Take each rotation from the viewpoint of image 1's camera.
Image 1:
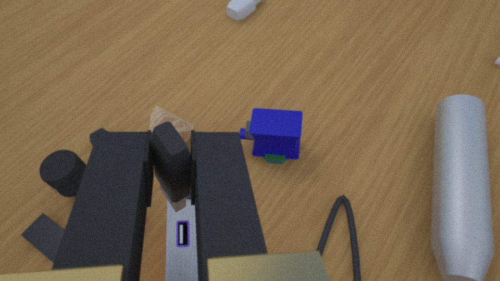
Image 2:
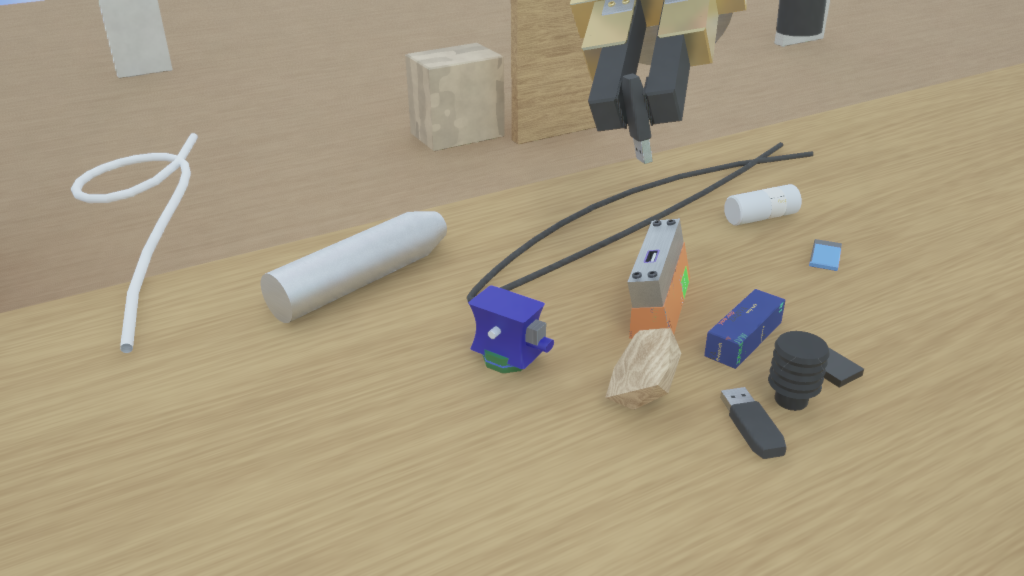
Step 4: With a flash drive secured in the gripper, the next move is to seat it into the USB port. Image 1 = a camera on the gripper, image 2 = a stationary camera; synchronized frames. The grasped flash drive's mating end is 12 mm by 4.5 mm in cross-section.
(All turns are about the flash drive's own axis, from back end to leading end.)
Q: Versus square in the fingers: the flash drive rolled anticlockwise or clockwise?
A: Anticlockwise
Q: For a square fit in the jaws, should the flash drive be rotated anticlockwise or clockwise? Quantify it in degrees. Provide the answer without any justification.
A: 30.9° clockwise
